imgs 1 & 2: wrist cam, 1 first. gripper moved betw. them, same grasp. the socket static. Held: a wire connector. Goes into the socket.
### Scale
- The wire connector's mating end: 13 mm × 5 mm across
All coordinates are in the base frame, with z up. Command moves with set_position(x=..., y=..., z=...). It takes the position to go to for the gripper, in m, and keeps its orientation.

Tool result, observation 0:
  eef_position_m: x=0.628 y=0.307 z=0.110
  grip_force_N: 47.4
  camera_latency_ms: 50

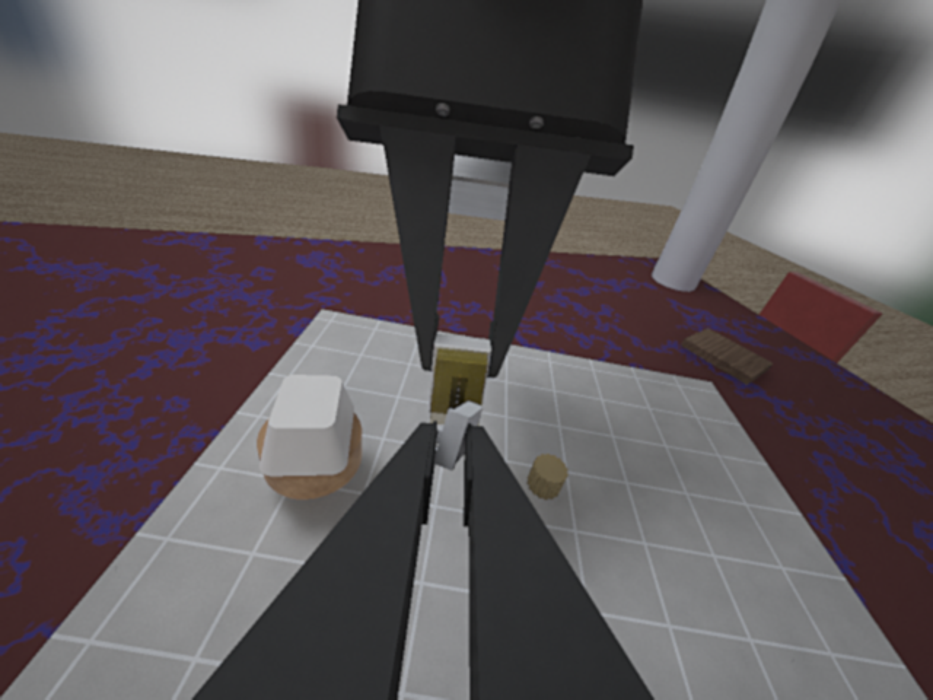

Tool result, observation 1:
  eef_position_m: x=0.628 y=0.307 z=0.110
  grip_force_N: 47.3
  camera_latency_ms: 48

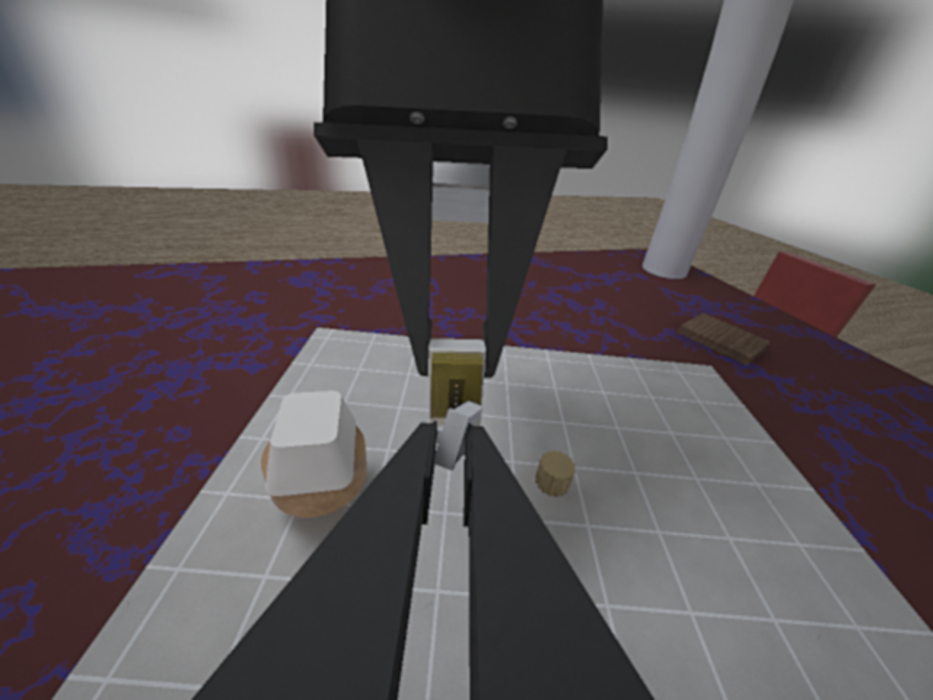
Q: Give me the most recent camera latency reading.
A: 48 ms
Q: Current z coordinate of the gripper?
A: 0.110 m
